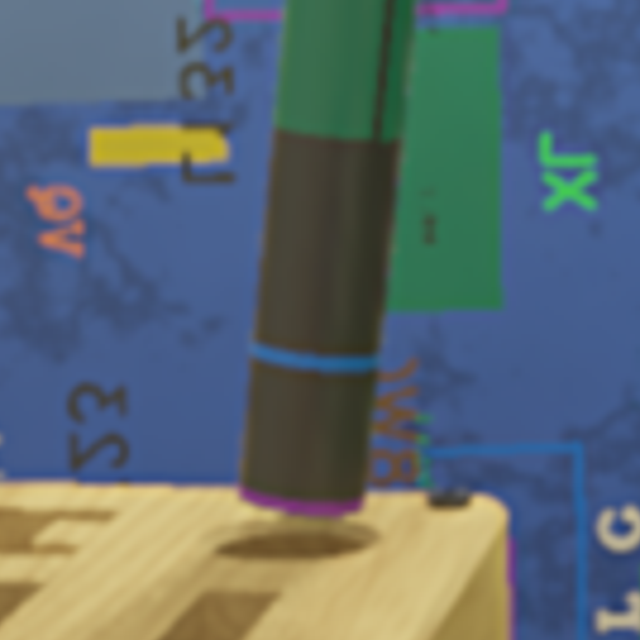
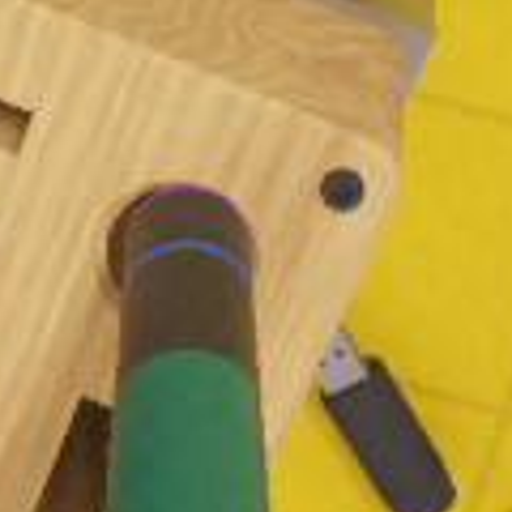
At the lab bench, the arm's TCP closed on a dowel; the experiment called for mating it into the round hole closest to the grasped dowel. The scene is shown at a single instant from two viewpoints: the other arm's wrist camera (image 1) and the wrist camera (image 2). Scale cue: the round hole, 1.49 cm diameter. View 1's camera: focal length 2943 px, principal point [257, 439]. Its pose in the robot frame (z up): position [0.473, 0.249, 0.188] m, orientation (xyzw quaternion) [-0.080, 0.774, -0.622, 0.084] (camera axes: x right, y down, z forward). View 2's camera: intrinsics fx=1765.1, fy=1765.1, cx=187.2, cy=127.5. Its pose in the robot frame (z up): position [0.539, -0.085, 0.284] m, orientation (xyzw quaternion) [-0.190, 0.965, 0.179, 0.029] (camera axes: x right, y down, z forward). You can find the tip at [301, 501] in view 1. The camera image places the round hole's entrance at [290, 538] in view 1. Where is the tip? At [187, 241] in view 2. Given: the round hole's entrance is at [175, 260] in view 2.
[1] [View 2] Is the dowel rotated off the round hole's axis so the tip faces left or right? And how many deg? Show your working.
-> Tip at [187, 241]
30 mm back along its center line: [187, 386]
If it were straight, that would be at [143, 382]
The difference has a component of 43.5 px right
At about 11.95 px/mm, that's 43.5 / 11.95 = 3.6 mm
Its back end leans asin(3.6 / 30) = 7° that way, so its tip points left
Answer: left, 7°
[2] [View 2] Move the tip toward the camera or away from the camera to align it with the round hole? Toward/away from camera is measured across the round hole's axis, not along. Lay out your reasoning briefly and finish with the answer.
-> View 2: tip at [187, 241], round hole at [175, 260]
View 1: tip at [301, 501], round hole at [290, 538]
Let g be the gap along the axis, d the offset away from view 2's camera, and s the offset to the right in view 2
s ≈ 0.6 mm
In view 2 it looks -2.2 mm out along the axis: 0.42 g + 0.91 d = -2.2
In view 1 it looks 3.4 mm out along the axis: 0.97 g - 0.24 d - 0.03 s = 3.4
Solving: g = 2.6 mm, d = -3.6 mm
Answer: away
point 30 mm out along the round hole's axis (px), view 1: [281, 217]
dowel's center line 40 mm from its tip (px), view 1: [343, 75]
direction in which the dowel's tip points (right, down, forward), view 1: [-0.09, 0.97, 0.20]
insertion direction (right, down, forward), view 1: [0.03, 0.98, 0.21]
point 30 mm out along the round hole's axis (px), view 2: [130, 401]
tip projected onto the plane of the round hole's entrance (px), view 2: [190, 231]
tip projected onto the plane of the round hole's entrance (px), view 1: [301, 529]
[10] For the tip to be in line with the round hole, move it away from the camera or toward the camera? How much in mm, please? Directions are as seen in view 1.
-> toward, 3.5 mm
